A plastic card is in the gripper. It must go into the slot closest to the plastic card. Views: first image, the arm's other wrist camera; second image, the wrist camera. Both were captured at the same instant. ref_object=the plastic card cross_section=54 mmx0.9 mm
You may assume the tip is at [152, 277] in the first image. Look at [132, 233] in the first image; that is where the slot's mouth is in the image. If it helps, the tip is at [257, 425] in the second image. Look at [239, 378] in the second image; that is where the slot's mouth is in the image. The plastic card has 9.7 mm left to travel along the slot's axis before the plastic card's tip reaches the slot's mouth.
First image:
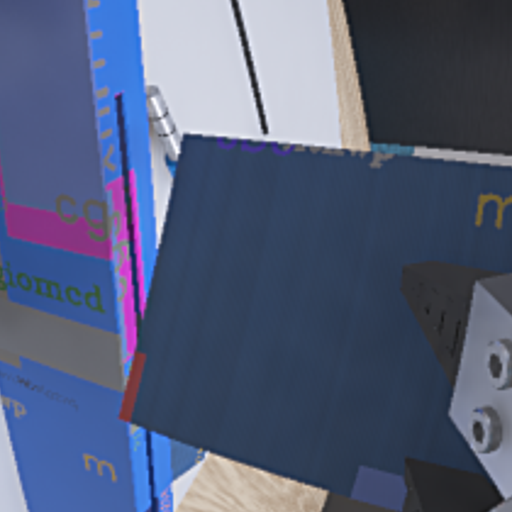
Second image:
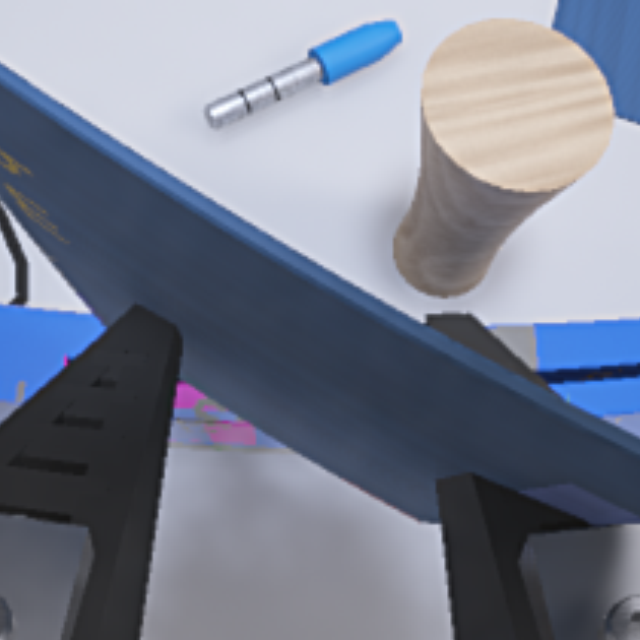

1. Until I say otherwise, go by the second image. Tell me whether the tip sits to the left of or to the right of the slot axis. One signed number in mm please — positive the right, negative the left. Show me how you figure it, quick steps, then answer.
Tip at [257, 425], slot at [239, 378]
Gap along the axis ≈ 9.7 mm
Pushed straight in, it lands at [258, 434]
Its miss has a component of 19.8 px to the right
Scale that way ≈ 6.5 px/mm
Offset = 19.8 / 6.5 = 3.0 mm
=> 3.0
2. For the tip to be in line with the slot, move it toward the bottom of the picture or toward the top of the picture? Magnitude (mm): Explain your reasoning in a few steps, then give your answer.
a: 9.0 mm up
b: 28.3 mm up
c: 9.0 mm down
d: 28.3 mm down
Tip at [257, 425], slot at [239, 378]
Gap along the axis ≈ 9.7 mm
Pushed straight in, it lands at [258, 434]
Its miss has a component of 55.6 px toward the bottom of the picture
Scale that way ≈ 6.19 px/mm
Offset = 55.6 / 6.19 = 9.0 mm
=> a
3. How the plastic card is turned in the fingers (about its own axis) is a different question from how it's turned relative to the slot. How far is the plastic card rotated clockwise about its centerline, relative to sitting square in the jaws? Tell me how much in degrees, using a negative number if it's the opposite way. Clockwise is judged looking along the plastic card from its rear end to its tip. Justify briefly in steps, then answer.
Across its tip, its midline runs from [112, 329] to [413, 515]
Square in the fingers, that would run from [80, 412] to [437, 426]
So it's rolled about 31° clockwise
=> 31
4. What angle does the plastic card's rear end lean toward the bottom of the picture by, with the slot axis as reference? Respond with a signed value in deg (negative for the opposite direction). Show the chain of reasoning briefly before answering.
Tip at [257, 425]
50 mm back along its center line: [245, 364]
If it were straight, that would be at [249, 344]
The difference has a component of 20.2 px toward the bottom of the picture
At about 11.36 px/mm, that's 20.2 / 11.36 = 1.8 mm
Its rear end leans asin(1.8 / 50) = 2° that way, so its tip points toward the top of the picture
=> 2
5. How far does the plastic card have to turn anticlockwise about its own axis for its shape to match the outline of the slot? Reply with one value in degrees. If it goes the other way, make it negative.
31
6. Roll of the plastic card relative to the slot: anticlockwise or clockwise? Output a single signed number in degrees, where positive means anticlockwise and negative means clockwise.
-31
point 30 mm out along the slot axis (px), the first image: [275, 259]
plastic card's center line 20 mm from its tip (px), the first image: [252, 300]
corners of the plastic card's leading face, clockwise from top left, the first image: [180, 140], [183, 141], [121, 411], [119, 411]
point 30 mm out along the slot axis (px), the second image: [230, 330]
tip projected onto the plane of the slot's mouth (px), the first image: [108, 267]
